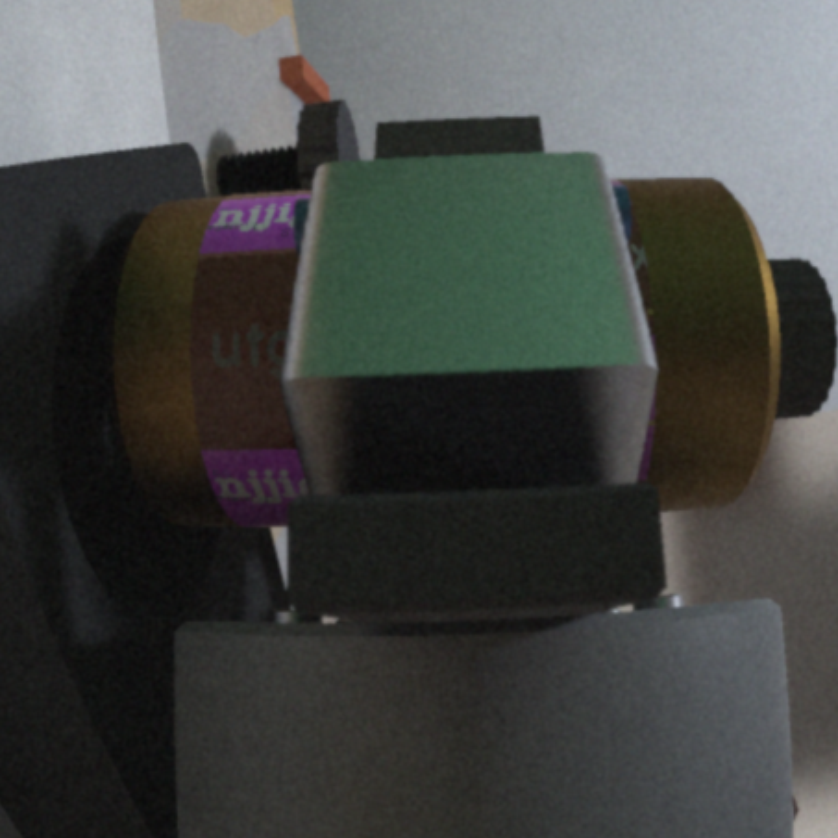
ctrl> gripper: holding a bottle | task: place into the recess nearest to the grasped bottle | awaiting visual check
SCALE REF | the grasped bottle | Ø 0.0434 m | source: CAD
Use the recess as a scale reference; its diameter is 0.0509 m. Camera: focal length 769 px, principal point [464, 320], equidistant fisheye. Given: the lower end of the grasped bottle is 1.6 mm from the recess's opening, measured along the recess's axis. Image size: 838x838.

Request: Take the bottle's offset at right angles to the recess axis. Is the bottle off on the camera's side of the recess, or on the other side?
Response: the other side
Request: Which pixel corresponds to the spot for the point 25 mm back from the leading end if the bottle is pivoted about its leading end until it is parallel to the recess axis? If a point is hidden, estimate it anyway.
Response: [348, 346]
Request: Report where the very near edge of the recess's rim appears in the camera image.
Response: [54, 444]
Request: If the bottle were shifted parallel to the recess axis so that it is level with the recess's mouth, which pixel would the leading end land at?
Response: [160, 364]
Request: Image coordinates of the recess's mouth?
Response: [157, 426]
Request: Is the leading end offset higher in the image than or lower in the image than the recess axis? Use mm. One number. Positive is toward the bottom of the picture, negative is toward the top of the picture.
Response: -8.3
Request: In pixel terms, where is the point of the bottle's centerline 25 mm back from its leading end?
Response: [350, 357]
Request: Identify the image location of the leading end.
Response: [170, 363]
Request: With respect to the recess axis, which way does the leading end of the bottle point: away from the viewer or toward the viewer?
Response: toward
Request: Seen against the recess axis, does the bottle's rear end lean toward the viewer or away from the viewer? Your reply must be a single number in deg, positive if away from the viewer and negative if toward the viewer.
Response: 3
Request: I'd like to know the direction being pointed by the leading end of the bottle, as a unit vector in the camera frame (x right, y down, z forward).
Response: [-1.00, 0.04, 0.00]
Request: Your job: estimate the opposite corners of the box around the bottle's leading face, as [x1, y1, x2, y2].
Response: [105, 217, 216, 509]
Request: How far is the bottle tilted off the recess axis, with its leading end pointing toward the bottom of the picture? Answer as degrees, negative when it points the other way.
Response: -3
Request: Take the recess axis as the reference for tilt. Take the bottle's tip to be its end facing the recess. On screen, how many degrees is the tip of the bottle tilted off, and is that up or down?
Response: 3°, up
